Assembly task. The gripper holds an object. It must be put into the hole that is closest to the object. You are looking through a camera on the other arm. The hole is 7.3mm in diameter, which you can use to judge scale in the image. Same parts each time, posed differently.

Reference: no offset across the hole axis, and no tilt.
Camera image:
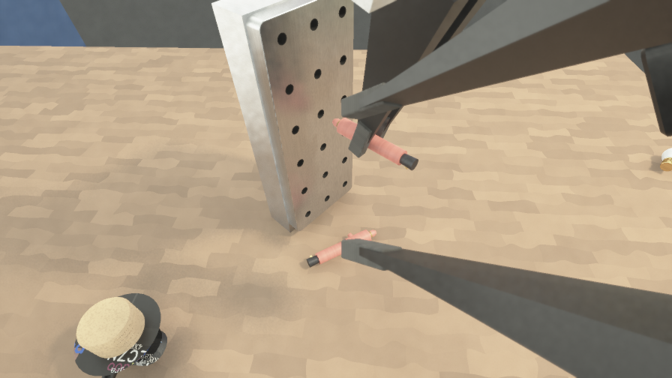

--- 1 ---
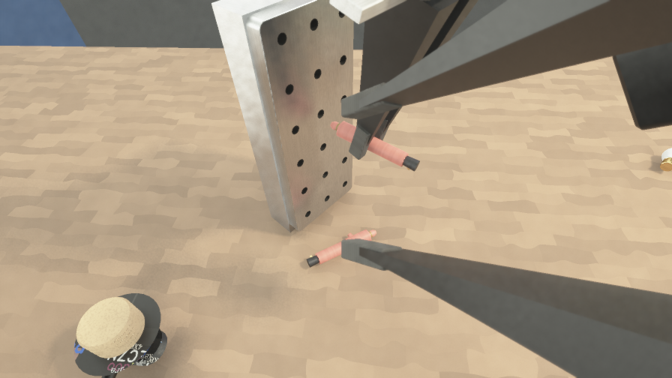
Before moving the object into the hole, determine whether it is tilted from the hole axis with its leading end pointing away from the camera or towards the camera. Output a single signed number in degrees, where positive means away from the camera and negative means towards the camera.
-11.9
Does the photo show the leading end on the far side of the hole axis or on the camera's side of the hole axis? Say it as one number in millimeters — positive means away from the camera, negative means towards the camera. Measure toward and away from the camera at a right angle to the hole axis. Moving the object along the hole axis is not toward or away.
3
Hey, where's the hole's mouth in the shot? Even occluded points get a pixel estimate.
(320, 113)

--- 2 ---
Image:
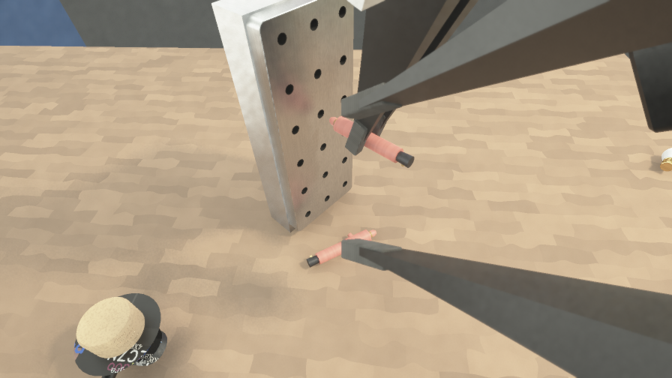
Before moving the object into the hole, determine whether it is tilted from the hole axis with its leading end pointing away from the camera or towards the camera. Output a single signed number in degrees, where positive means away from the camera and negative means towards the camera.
-0.3
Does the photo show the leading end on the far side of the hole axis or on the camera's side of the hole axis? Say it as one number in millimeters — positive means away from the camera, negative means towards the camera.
0
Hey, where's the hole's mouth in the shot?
(320, 113)

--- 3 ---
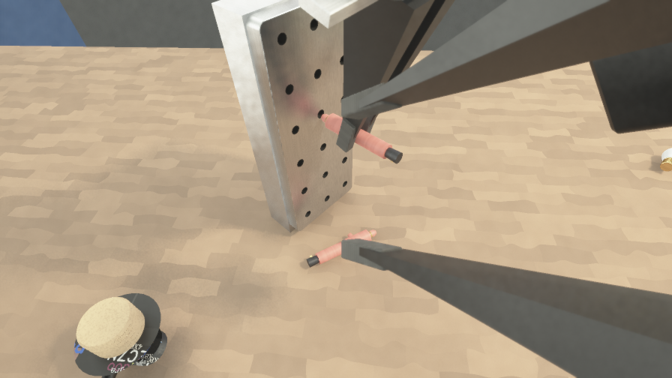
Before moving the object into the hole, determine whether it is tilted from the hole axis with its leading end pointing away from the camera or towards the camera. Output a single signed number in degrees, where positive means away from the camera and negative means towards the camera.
0.0
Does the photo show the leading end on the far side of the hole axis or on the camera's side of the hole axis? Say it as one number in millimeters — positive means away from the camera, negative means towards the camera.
2
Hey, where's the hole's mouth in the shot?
(320, 113)

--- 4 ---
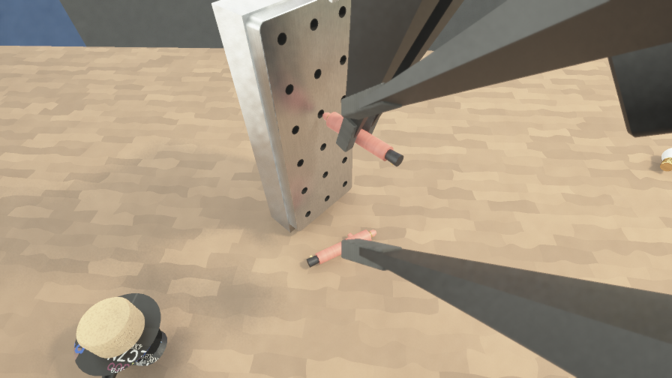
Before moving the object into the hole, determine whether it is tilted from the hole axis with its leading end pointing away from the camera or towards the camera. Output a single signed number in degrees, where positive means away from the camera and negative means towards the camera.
2.0
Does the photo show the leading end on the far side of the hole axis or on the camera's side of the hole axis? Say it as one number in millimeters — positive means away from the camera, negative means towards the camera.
-3
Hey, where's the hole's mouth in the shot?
(320, 113)

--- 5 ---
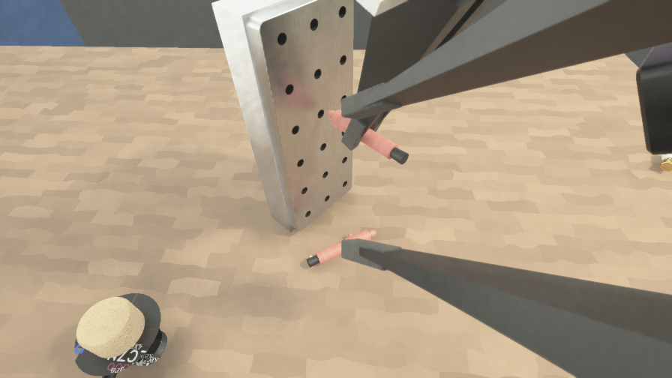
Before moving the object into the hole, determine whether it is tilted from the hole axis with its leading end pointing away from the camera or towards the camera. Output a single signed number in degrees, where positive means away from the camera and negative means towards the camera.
2.1
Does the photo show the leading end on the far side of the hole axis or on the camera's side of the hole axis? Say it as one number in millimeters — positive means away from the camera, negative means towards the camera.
-2
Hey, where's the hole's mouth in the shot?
(320, 113)

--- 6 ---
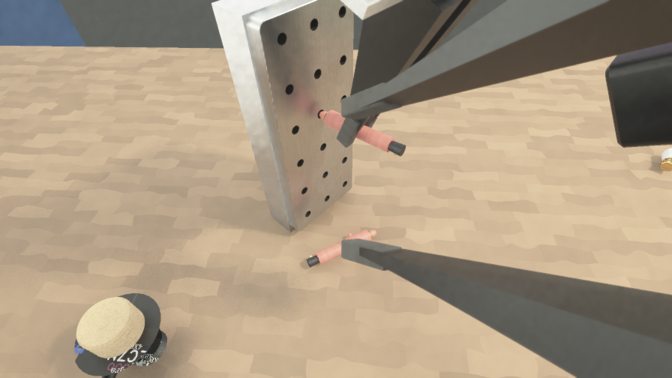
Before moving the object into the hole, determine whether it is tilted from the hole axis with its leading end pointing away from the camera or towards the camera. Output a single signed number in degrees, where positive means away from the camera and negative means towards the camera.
-4.2
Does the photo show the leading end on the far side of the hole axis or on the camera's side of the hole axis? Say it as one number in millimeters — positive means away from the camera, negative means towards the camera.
0
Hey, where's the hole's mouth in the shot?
(320, 113)

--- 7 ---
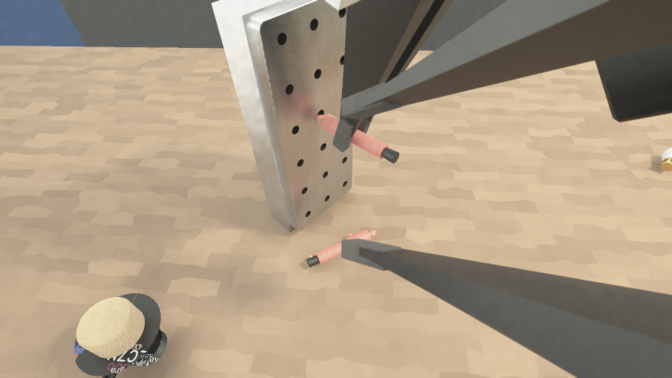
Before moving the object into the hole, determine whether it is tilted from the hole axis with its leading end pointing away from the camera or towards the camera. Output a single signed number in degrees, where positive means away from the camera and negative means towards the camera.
-1.0
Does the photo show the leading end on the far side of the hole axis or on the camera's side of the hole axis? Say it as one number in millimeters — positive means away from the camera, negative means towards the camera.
-1
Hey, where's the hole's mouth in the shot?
(320, 113)
